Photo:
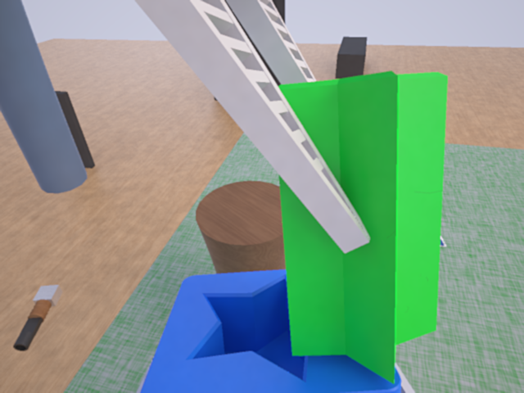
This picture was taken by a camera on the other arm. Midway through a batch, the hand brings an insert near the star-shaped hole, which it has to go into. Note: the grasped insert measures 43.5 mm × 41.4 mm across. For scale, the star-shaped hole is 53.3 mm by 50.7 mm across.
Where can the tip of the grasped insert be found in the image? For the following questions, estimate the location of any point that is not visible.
[356, 331]

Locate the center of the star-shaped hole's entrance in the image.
[266, 317]

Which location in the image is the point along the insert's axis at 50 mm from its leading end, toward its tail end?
[352, 172]

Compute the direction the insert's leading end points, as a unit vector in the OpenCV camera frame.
[0.09, 0.97, 0.25]

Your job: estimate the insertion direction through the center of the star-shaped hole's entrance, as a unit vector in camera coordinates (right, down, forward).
[0.06, 0.96, 0.28]

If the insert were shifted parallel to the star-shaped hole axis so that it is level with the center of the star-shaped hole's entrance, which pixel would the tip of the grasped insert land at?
[356, 334]

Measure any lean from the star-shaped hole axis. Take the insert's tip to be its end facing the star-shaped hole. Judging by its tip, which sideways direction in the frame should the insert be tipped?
Left

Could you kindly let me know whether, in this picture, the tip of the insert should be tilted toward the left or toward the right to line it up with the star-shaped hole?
The tip should be tilted toward the left.

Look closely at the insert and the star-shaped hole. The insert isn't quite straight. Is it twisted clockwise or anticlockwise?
clockwise

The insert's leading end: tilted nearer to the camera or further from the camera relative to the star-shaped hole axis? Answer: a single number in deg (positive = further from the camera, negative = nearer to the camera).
-2

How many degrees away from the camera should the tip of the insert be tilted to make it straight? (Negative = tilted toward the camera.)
2°

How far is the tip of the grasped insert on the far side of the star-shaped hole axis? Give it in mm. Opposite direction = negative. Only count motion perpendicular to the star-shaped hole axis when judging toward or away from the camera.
-7

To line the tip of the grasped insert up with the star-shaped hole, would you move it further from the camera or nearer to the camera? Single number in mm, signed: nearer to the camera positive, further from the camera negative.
-7

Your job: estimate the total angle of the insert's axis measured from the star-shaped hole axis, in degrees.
3 degrees
